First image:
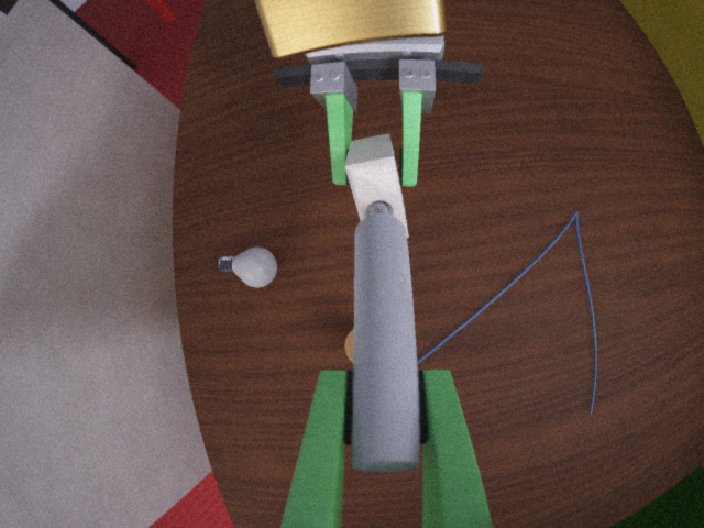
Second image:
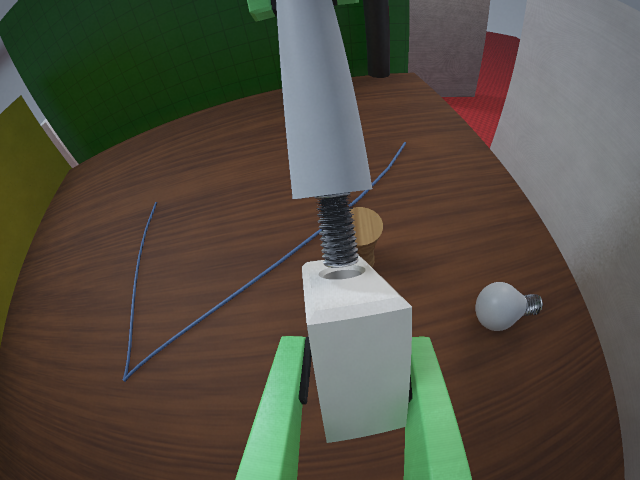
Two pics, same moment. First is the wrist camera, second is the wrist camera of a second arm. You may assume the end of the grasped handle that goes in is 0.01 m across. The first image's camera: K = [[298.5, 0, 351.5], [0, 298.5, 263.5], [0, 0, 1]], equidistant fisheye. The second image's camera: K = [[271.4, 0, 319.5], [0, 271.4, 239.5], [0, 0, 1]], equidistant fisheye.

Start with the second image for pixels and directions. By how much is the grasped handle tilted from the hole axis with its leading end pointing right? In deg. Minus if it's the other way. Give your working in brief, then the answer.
Leading end at (341, 262)
50 mm back along its center line: (316, 82)
If it were straight, that would be at (319, 81)
The difference has a component of 3.3 px left
At about 3.7 px/mm, that's 3.3 / 3.7 = 0.9 mm
Its rear end leans asin(0.9 / 50) = 1° that way, so its leading end points right
=> 1
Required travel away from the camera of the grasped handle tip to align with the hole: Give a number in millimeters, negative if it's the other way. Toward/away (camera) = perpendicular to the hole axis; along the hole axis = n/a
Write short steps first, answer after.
The second image: leading end at (341, 262), hole at (342, 271)
The first image: leading end at (379, 211), hole at (379, 212)
Let g be the gap along the axis, d the offset away from the second image's camera, and s the offset to the right in the second image
s ≈ 0.0 mm
In the second image it looks 2.4 mm out along the axis: 0.96 g + 0.29 d = 2.4
In the first image it looks -0.4 mm out along the axis: 0.51 g + 0.86 d + 0.04 s = -0.4
Solving: g = 3.2 mm, d = -2.4 mm
=> 2.4
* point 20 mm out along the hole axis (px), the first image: (380, 237)
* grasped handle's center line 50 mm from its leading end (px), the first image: (383, 291)
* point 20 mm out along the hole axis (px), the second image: (334, 200)
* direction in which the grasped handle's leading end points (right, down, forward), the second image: [0.13, 0.98, 0.17]
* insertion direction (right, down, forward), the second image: [0.12, 0.98, 0.17]
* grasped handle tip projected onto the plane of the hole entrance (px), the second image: (342, 274)
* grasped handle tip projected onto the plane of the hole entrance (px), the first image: (379, 208)
